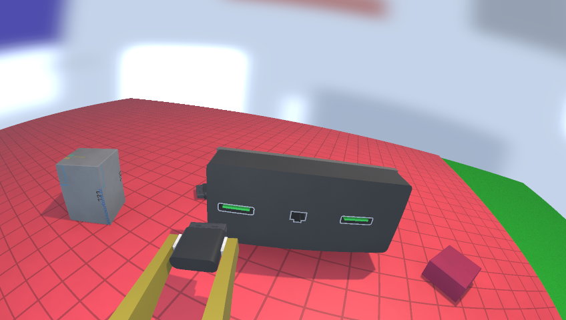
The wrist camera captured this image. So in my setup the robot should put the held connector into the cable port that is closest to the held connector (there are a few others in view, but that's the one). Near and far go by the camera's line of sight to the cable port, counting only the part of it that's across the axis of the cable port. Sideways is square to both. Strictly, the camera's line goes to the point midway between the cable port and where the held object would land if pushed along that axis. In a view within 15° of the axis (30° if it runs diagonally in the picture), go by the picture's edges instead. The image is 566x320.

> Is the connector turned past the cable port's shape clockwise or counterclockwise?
counterclockwise
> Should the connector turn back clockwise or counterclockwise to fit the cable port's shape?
clockwise
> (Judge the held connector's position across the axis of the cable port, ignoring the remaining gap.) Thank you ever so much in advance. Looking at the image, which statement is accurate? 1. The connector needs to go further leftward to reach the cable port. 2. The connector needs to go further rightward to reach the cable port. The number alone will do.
2
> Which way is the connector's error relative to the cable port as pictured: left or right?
Left
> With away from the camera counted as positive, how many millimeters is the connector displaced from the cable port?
7 mm
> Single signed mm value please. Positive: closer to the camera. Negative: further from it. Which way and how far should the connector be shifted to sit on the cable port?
7
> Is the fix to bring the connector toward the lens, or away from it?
Toward the lens, 7 mm.
